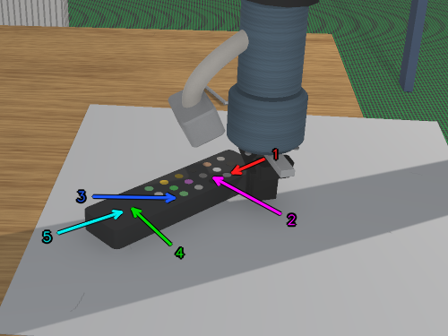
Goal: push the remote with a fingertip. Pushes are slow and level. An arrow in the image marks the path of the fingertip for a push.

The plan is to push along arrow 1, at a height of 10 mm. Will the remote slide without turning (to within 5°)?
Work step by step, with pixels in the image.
The push goes from (263, 159) to (232, 172).
In the image, it goes mostly left.
The center of mass is at (177, 195).
The push's line passes through the center of mass.
Pushing left, through the center of mass, slides it with almost no turn.
Answer: Yes
